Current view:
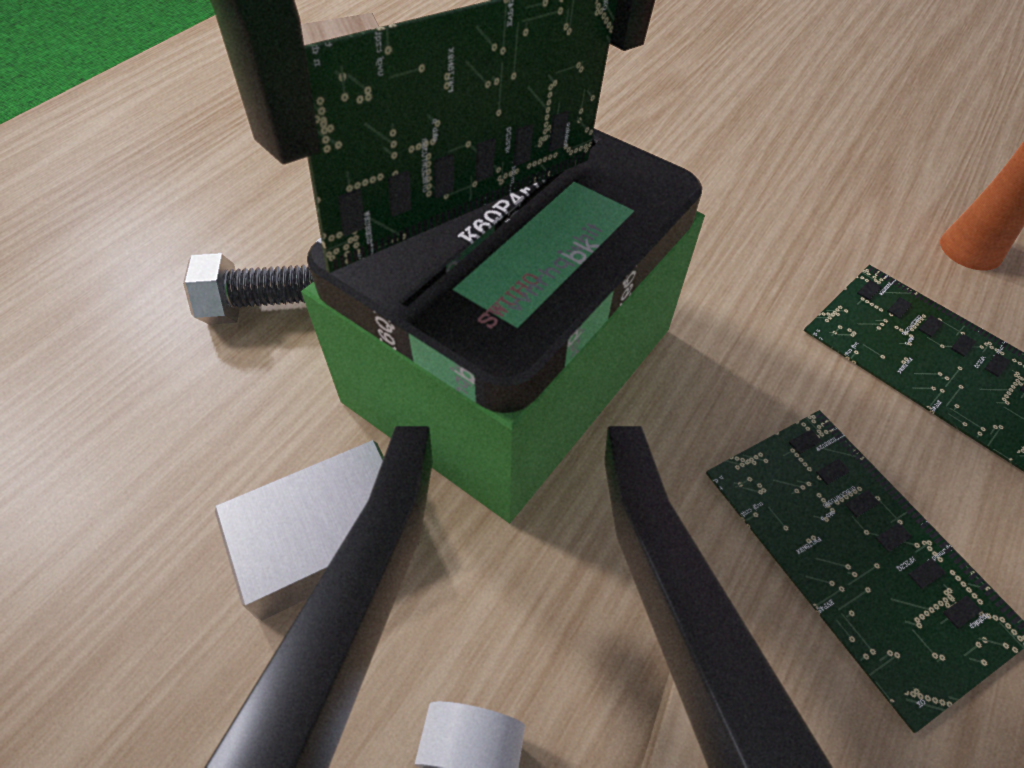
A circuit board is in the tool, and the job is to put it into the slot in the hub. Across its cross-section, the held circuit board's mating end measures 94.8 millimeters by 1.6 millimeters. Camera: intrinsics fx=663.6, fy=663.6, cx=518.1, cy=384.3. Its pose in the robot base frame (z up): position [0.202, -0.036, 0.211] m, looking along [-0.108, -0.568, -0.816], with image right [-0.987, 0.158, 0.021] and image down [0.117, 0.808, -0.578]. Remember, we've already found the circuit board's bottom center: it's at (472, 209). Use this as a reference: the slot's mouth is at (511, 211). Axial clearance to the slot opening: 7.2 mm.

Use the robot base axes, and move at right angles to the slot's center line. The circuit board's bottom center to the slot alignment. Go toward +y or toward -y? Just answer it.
-y

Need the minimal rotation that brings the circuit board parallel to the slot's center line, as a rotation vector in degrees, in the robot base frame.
[-5, 5, 0]

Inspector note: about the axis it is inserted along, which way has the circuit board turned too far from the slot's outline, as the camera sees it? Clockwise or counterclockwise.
clockwise

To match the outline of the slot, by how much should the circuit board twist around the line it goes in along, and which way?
Anticlockwise, 11°.

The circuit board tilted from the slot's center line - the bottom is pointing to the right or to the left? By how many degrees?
4 deg left

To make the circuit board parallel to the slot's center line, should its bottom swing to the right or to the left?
Right

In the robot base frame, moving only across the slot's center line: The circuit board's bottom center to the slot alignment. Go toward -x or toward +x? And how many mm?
12 mm -x

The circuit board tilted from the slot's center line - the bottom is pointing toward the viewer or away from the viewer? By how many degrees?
5 deg toward

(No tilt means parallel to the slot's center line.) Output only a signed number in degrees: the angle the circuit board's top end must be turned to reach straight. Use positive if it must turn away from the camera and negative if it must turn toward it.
-5

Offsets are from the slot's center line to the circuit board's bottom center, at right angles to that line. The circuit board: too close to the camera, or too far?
Too close

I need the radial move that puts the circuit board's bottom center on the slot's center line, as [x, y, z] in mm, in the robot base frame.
[-12.3, -6.0, 0.0]
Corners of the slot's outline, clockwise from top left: (407, 297), (591, 139), (595, 142), (412, 300)
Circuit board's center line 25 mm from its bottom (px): (476, 127)
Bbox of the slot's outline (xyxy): [407, 139, 595, 300]
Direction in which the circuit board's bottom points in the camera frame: [-0.09, 0.65, 0.76]
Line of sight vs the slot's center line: 50 deg
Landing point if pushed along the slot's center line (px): (473, 228)
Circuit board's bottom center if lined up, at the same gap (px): (511, 192)
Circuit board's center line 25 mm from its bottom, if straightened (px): (469, 132)
